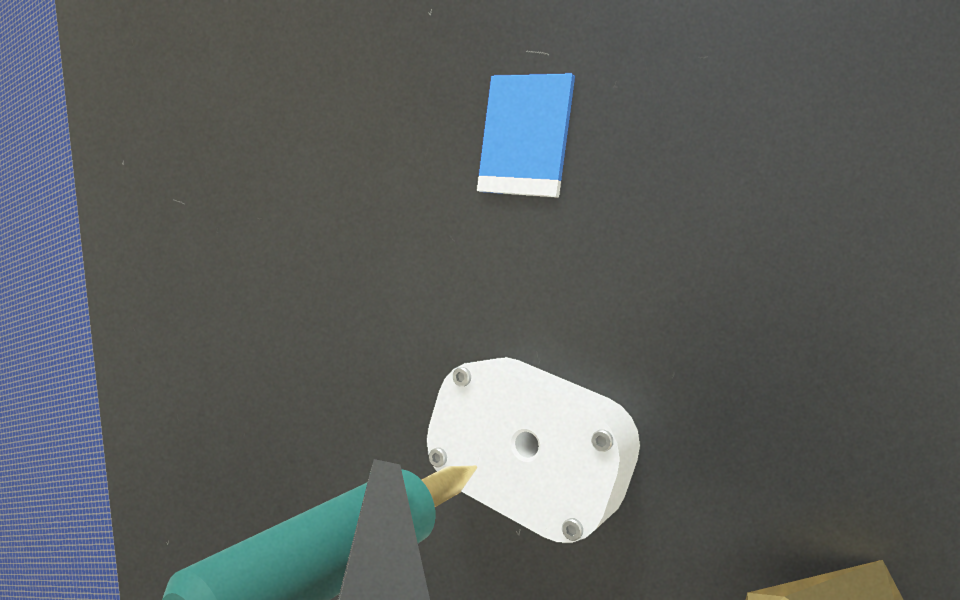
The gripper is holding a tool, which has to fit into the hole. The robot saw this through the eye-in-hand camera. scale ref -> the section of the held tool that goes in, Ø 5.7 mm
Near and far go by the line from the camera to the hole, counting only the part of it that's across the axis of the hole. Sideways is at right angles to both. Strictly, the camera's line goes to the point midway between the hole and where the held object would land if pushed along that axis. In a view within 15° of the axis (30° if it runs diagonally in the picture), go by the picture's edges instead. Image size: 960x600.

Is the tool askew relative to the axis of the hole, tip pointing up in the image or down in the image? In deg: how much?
3 degrees up
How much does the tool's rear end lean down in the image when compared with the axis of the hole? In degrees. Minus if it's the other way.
3
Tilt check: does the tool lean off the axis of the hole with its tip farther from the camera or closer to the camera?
Closer
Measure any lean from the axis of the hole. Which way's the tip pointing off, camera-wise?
Toward the camera.
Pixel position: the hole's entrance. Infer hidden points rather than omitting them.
[525, 445]
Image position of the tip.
[475, 467]
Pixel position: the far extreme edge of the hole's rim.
[514, 450]
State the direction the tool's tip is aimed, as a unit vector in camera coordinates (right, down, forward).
[0.55, -0.09, 0.83]
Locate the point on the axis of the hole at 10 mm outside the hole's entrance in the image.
[506, 453]
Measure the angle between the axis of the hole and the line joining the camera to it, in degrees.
28
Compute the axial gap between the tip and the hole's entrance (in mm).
25.5
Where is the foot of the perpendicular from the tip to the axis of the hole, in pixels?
[473, 468]
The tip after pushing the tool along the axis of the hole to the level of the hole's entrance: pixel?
[527, 444]
